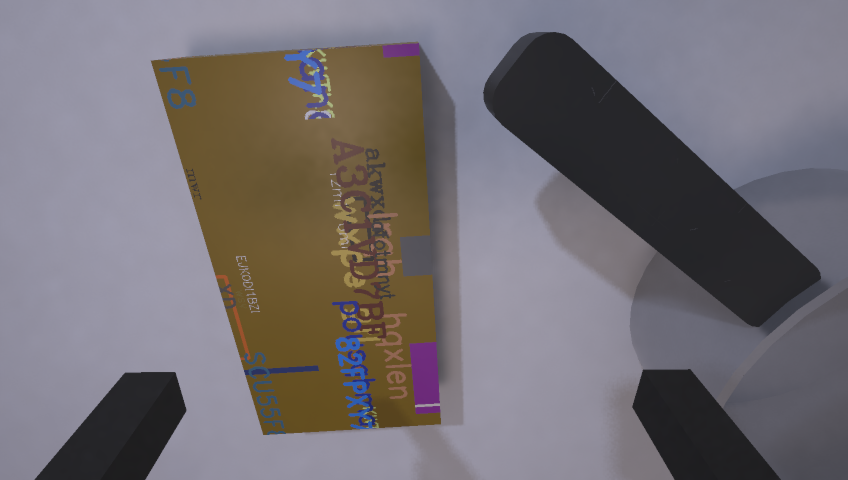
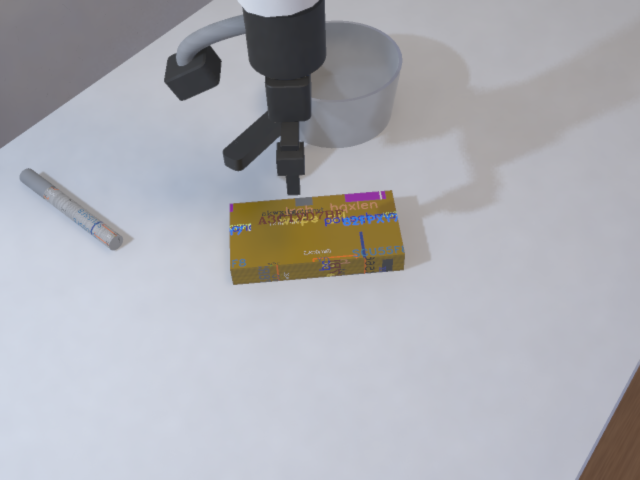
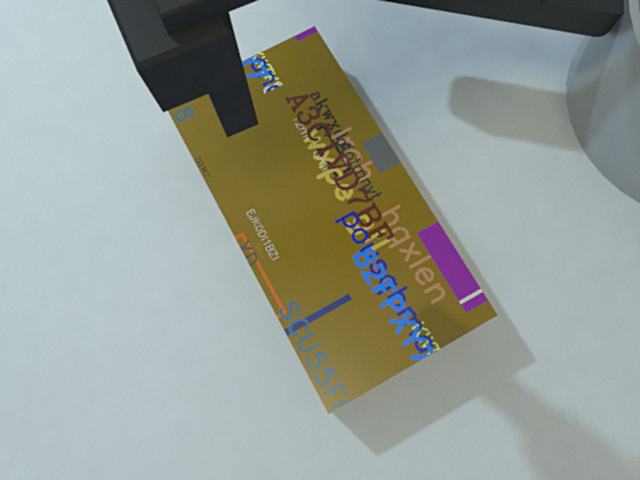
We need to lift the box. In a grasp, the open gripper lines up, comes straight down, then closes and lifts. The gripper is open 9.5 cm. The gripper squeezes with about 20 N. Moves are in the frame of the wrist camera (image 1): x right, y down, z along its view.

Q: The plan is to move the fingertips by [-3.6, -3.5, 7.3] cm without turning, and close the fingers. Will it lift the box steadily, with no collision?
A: Yes

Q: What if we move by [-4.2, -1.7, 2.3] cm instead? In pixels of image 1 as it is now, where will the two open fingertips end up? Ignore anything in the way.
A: [69, 293] and [435, 292]
